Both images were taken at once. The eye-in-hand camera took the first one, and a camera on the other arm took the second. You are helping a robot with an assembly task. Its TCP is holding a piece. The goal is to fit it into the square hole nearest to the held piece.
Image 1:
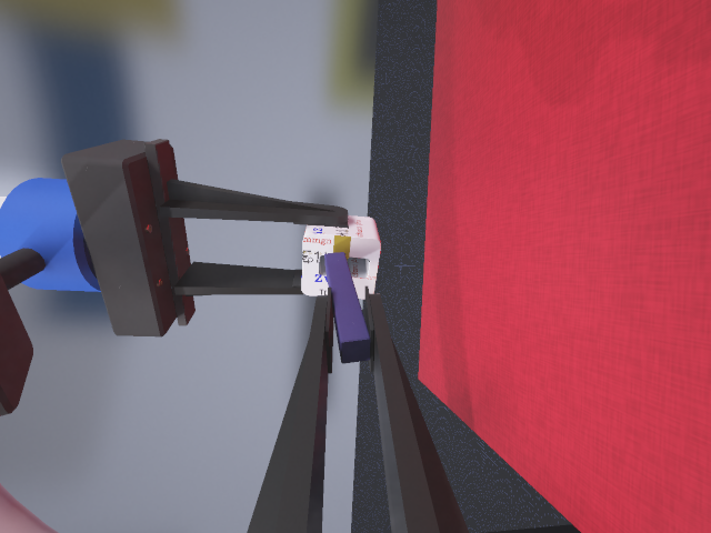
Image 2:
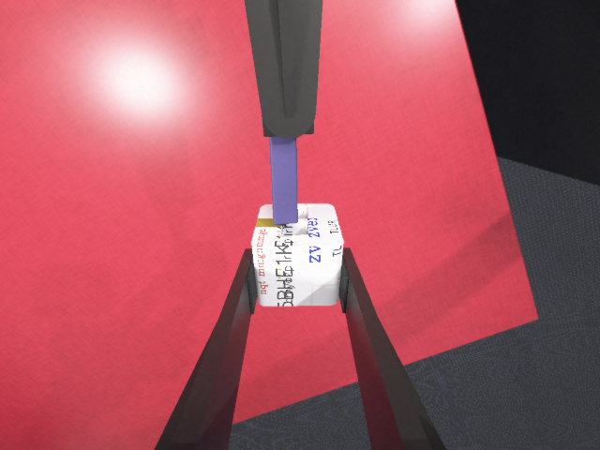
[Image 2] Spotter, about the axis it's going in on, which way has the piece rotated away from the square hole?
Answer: Counterclockwise

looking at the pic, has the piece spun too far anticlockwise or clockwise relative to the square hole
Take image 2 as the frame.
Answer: anticlockwise

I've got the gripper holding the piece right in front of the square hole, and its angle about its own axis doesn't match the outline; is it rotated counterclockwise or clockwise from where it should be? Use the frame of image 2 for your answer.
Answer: It's rotated 7° counterclockwise from where it should be.

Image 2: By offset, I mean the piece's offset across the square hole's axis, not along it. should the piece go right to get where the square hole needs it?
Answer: yes

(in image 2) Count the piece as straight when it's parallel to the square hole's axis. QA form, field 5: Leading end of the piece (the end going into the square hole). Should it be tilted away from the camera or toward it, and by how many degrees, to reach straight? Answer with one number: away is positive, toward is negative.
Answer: 7°

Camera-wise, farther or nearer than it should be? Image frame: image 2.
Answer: Farther

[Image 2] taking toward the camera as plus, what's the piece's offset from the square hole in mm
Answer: -2.4 mm

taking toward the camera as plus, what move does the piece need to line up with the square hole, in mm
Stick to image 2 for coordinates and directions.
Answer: +2.4 mm
